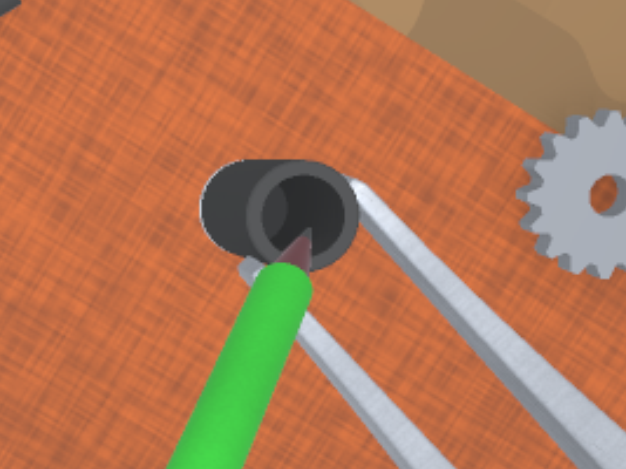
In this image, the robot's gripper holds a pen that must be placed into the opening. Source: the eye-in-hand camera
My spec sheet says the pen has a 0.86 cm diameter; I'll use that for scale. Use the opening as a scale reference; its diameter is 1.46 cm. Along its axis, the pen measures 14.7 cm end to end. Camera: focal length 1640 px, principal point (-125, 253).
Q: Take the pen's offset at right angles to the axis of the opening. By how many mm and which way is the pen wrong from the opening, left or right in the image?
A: 6 mm left
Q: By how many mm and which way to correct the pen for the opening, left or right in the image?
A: 6 mm right
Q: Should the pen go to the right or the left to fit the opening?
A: It should go to the right.
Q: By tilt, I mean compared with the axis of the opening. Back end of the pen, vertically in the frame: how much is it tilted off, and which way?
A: 23.9°, down
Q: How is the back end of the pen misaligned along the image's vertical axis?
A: Tilted down
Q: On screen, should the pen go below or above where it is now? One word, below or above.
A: above
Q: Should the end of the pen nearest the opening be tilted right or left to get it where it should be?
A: left
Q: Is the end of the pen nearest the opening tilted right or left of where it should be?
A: right
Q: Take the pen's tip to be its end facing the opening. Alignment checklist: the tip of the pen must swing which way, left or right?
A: left
